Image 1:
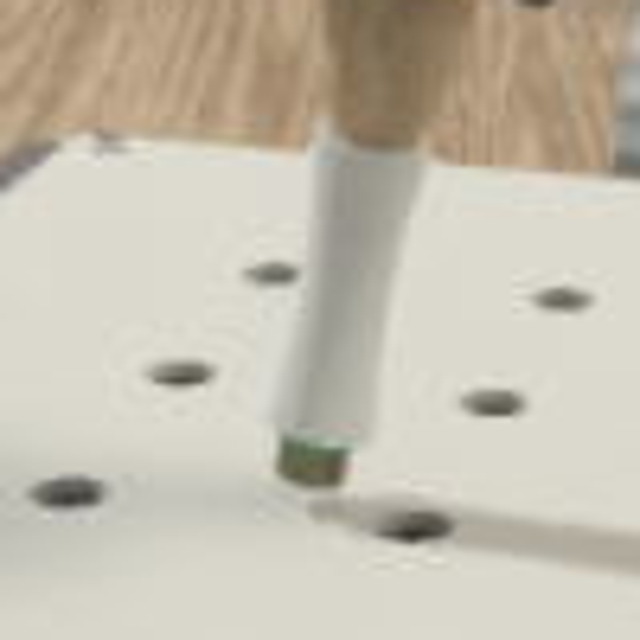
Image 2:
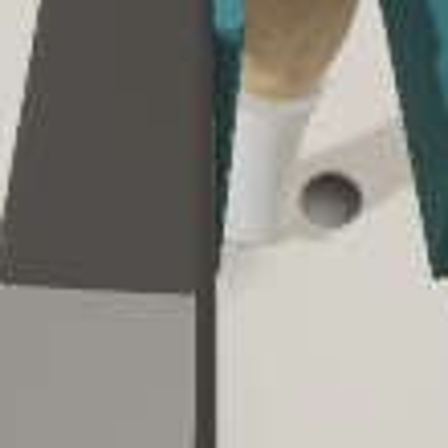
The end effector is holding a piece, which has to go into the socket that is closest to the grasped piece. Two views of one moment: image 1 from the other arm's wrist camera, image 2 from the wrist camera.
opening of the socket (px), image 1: [412, 526]
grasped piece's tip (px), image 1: [309, 476]
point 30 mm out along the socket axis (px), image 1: [407, 190]
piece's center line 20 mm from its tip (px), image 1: [350, 260]
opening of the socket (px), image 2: [330, 199]
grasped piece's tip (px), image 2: [244, 222]
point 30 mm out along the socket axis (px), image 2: [334, 92]
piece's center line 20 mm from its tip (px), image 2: [262, 129]
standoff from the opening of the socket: 2.8 mm
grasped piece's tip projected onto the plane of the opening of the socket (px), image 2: [245, 229]
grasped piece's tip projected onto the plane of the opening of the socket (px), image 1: [310, 505]
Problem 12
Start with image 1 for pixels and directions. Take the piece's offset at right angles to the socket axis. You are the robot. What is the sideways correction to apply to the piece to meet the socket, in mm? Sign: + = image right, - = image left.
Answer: +8.9 mm
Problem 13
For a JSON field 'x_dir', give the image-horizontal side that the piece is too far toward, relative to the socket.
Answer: left
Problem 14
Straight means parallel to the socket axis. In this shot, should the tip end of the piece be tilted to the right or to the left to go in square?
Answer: It should be tilted to the right.
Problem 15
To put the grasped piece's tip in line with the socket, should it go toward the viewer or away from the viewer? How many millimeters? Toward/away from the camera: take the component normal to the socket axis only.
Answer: 5.1 mm toward
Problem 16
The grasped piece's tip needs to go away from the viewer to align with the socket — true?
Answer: no
